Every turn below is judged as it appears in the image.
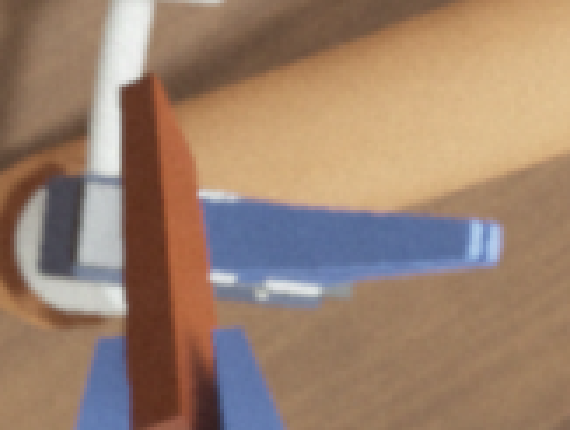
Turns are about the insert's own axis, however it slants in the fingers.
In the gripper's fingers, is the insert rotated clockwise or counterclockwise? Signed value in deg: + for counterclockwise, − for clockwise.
19
